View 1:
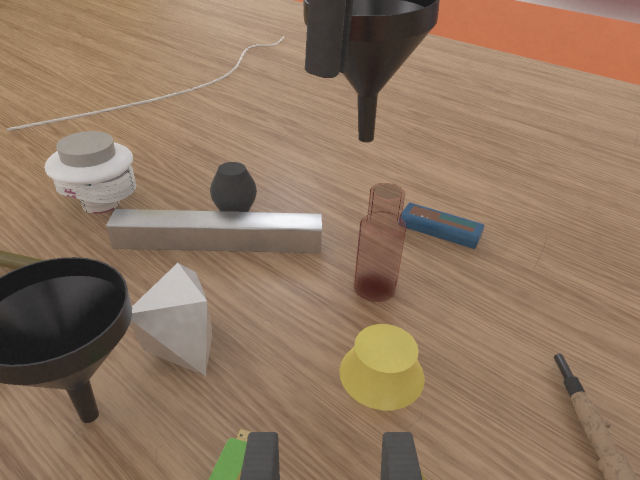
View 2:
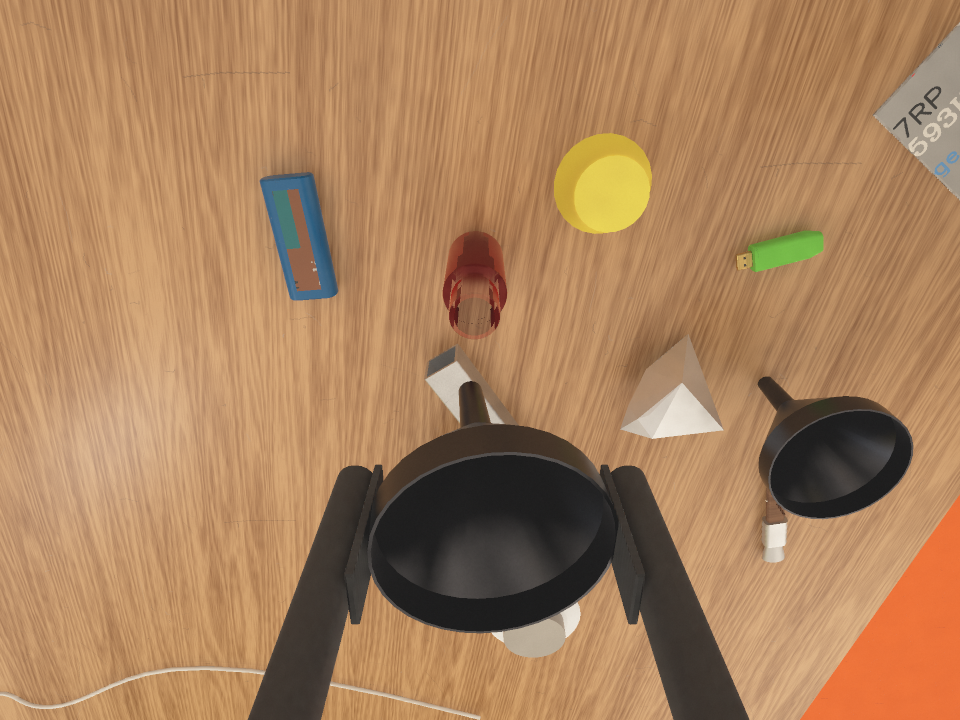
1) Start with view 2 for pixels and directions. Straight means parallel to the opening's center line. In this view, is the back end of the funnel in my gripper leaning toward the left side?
No
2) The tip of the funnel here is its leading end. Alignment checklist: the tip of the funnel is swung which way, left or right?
left
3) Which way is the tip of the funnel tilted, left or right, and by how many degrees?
Left, 6 degrees
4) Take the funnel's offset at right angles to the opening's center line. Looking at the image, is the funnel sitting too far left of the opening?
Yes
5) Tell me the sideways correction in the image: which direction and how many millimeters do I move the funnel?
Right, 0.8 mm
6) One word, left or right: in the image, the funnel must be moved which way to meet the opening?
right
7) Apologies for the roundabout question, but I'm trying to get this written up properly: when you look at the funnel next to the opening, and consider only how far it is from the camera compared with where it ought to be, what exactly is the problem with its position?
It's too far from the camera
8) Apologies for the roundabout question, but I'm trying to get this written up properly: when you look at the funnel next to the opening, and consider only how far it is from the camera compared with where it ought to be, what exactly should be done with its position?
Move it closer to the camera
